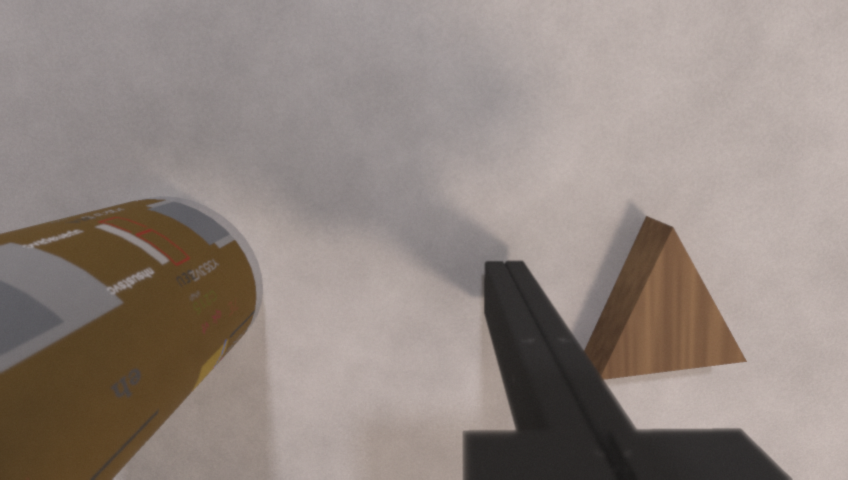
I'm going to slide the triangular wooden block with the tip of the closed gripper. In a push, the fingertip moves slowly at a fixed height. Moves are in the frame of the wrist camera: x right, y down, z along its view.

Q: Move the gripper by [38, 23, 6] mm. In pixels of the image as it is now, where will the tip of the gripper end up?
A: [624, 358]

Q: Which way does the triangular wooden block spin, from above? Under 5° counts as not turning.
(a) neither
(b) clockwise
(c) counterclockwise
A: c

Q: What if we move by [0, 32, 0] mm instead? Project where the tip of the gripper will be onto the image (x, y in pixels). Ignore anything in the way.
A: [503, 396]
